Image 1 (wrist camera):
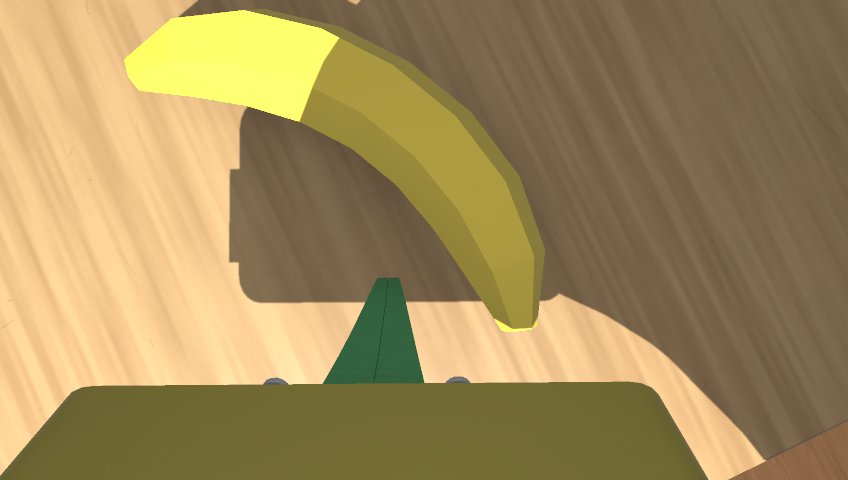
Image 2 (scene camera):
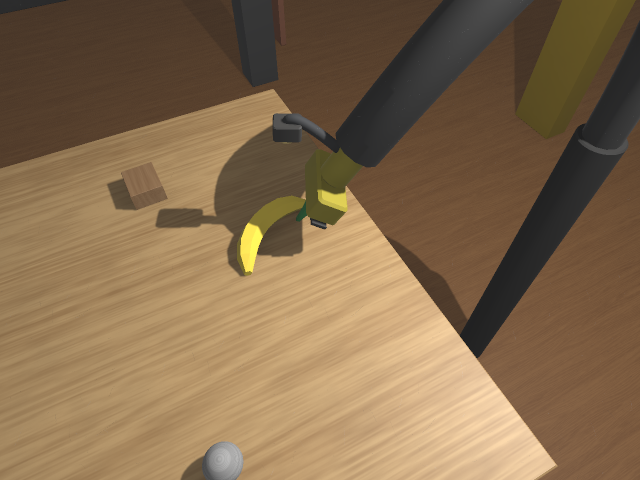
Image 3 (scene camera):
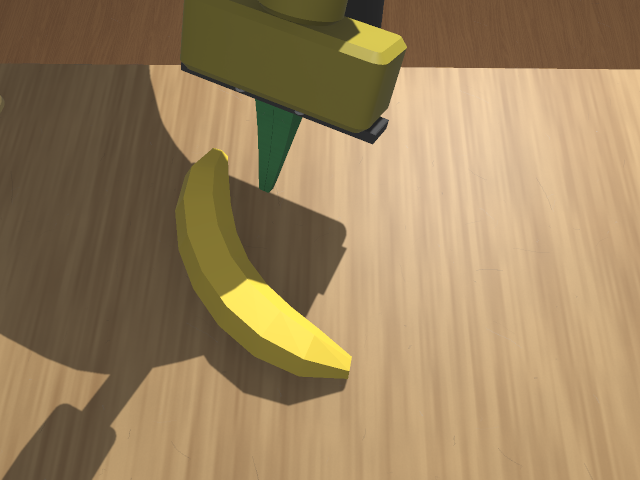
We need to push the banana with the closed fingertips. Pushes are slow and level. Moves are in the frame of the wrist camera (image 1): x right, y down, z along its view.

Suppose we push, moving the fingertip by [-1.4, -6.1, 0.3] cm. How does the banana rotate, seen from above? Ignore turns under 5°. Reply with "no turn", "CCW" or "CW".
no turn

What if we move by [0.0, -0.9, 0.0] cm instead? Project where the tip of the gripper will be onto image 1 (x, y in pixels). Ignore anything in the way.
[388, 254]

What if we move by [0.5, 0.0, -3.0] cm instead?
[398, 294]
